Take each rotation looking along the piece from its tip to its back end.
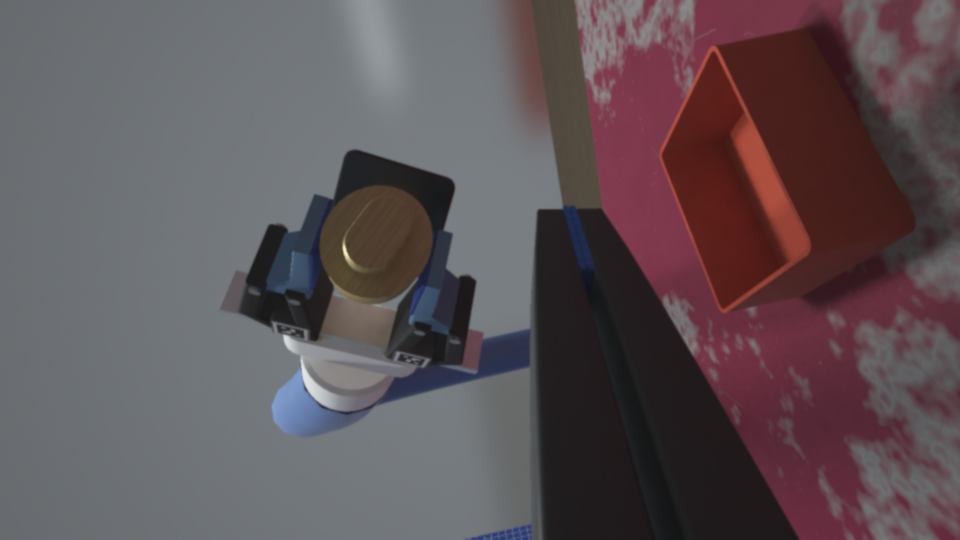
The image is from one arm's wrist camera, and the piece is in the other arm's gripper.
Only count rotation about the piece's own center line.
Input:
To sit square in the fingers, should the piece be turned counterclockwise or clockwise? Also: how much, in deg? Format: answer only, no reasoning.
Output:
20 degrees counterclockwise
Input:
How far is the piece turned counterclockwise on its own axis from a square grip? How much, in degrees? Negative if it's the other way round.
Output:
-20
